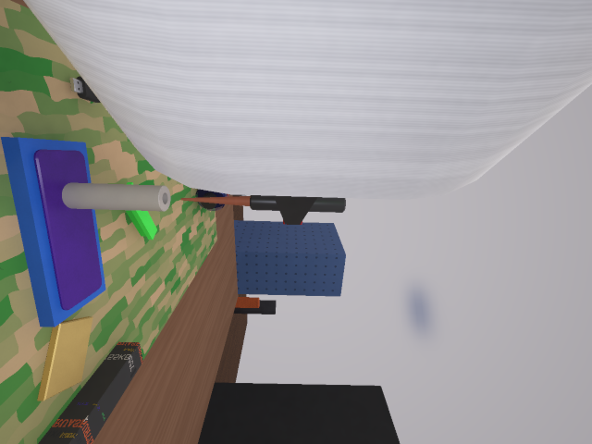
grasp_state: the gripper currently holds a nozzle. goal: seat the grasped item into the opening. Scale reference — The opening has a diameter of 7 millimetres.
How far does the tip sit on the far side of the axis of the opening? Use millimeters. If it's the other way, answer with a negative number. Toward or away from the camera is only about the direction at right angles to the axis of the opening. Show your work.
Tip at (181, 199), opening at (165, 198)
Gap along the axis ≈ 9.5 mm
Pushed straight in, it lands at (165, 198)
Its miss has a component of 0.1 px farther from the camera
Scale that way ≈ 0.77 px/mm
Offset = 0.1 / 0.77 = 0.1 mm
Answer: +0.1
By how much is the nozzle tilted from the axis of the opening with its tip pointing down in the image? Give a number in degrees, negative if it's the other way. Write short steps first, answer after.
Tip at (181, 199)
50 mm back along its center line: (264, 201)
If it were straight, that would be at (264, 201)
The difference has a component of 0.0 px up in the image
At about 1.65 px/mm, that's 0.0 / 1.65 = 0.0 mm
Its rear end leans asin(0.0 / 50) = 0° that way
Answer: 0
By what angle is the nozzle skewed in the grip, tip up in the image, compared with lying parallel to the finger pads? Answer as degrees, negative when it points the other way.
0
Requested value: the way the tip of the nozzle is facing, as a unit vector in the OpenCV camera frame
[-1.00, -0.03, -0.02]
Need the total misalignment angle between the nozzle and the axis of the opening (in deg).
0 deg
